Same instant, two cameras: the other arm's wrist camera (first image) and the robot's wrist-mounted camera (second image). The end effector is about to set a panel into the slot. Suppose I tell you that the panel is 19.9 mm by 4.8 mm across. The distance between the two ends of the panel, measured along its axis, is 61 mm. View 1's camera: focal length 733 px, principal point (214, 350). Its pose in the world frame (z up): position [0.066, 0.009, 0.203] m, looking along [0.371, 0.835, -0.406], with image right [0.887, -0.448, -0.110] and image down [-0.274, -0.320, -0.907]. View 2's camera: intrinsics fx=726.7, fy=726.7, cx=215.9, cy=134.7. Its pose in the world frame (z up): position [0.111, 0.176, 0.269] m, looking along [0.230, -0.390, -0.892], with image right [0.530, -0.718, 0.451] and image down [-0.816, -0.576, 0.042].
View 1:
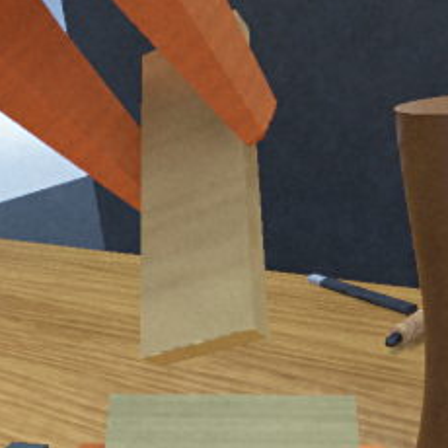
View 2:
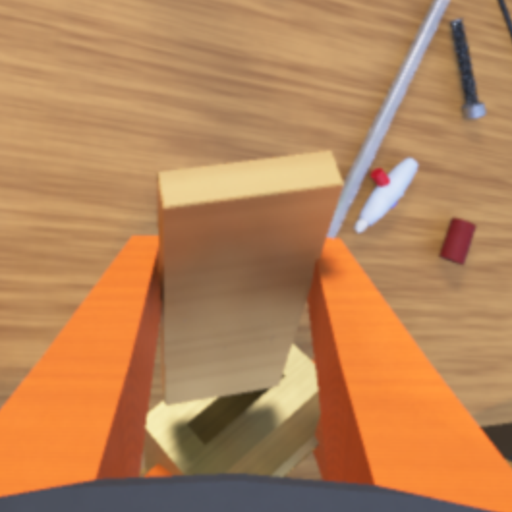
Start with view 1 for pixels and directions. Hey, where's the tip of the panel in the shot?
(203, 349)
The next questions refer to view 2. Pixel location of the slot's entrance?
(237, 399)
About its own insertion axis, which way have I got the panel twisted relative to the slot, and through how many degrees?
Clockwise, through 30 degrees.
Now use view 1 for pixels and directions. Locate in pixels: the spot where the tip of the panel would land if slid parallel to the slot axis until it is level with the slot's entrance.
(201, 420)
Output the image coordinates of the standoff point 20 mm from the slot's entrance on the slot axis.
(232, 300)
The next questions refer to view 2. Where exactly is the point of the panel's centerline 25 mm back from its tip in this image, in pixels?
(229, 320)
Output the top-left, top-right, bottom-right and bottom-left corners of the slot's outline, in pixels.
(186, 423), (266, 356), (285, 376), (204, 445)
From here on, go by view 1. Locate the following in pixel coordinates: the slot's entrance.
(231, 420)
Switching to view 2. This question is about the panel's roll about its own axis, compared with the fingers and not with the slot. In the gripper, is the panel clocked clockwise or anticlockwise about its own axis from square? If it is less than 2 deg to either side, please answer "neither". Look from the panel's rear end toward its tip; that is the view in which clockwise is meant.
Anticlockwise
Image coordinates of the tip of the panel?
(219, 382)
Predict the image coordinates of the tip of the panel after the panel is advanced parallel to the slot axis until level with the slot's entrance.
(218, 412)
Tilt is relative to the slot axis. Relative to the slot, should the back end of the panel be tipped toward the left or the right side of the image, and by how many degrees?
Toward the left side, 2 degrees
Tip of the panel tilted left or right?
Left
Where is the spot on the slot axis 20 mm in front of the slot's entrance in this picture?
(242, 345)
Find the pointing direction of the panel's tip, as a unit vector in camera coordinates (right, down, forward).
[-0.05, 0.63, 0.77]
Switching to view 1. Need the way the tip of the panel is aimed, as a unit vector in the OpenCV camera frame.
[0.03, 0.92, -0.38]
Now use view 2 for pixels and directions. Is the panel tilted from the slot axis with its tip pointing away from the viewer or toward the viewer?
Away
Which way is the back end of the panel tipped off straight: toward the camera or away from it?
The back end is tipped toward the camera.
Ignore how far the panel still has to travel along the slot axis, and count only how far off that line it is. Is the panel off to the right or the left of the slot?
It's off to the left.
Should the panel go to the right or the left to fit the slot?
It should go to the right.
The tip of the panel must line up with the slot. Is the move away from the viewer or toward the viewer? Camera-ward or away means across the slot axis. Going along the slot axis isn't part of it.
Away
